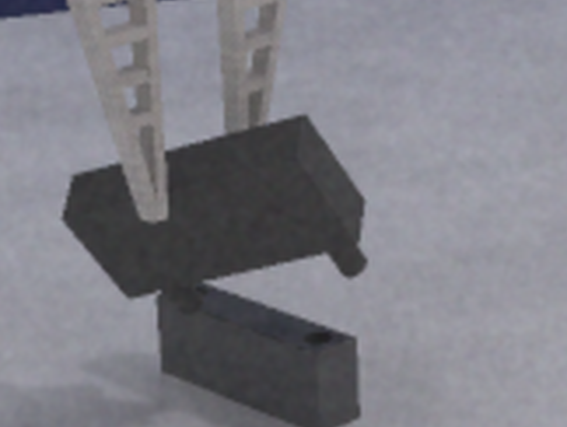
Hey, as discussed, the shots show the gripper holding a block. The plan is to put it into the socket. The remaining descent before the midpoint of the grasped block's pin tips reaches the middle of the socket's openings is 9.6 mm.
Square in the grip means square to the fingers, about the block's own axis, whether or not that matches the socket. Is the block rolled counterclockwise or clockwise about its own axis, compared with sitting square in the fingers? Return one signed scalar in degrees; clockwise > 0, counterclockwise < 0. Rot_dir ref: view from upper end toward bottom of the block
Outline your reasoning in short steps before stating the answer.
Across its bottom, its midline runs from (180, 307) to (367, 264)
Square in the fingers, that would run from (201, 262) to (347, 311)
So it's rolled about 31° counterclockwise
Final answer: -31
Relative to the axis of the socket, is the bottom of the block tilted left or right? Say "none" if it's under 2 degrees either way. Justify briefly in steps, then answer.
Bottom at (272, 286)
30 mm back along its center line: (213, 209)
If it were straight, that would be at (266, 170)
The difference has a component of 54.4 px left
At about 4.21 px/mm, that's 54.4 / 4.21 = 12.9 mm
Its upper end leans asin(12.9 / 30) = 25° that way, so its bottom points right
Final answer: Right
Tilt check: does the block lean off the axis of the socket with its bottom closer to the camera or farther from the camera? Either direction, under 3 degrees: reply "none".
Farther
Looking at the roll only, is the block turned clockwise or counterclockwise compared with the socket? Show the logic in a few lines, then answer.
Across its bottom, its midline runs from (180, 307) to (367, 264)
Matched to the socket, that would run from (201, 262) to (347, 312)
So it's rolled about 31° counterclockwise
Final answer: Counterclockwise
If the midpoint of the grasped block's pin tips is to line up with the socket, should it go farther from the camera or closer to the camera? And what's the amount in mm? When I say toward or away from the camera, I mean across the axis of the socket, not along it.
Hard to tell from this view: somewhere between 3.0 mm farther and 13.0 mm farther. A closer look or another angle would help.
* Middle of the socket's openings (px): (253, 315)
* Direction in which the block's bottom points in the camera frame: [0.44, 0.57, 0.69]
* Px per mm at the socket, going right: 4.0
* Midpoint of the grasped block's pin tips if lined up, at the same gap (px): (251, 278)
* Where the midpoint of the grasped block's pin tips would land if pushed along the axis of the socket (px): (274, 323)
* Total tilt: 35 degrees
